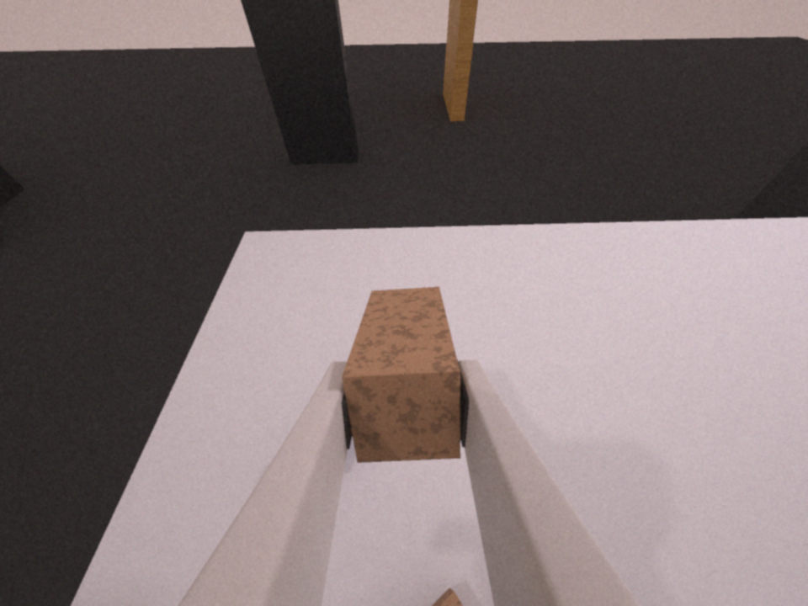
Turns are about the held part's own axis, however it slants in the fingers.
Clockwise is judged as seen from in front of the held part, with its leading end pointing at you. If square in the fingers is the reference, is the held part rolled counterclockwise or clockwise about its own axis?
clockwise
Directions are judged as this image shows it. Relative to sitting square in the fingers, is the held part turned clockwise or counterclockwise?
counterclockwise
